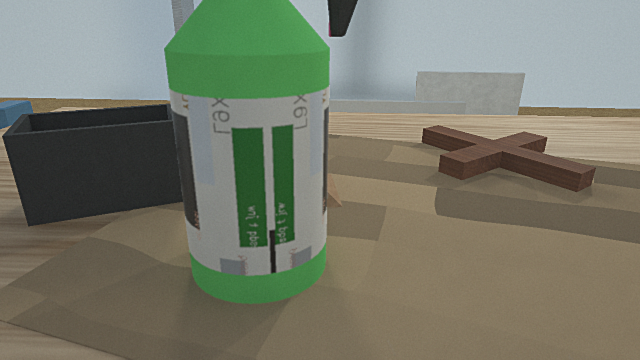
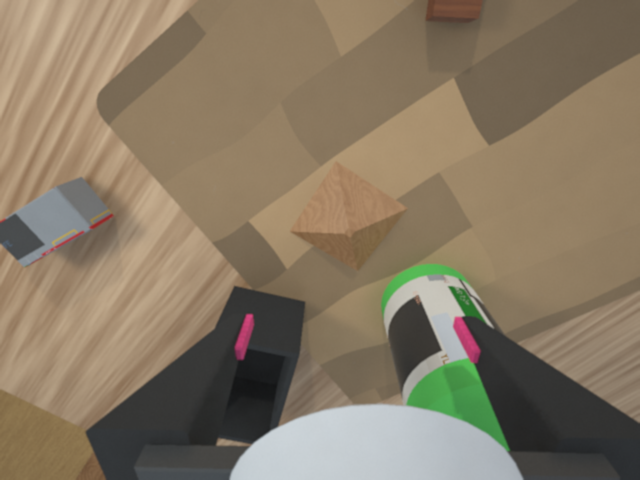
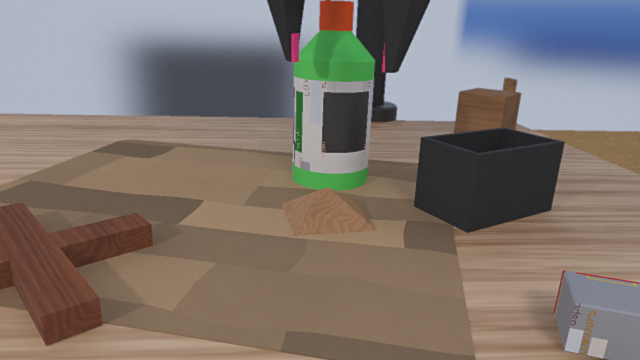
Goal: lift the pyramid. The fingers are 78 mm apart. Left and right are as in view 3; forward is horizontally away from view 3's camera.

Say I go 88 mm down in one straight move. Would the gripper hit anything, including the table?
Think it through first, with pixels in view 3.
Path of the gripper's tip: (336, 66) to (331, 193)
Height above the table: 107 mm to 19 mm
Nothing is in the way.
Answer: No.
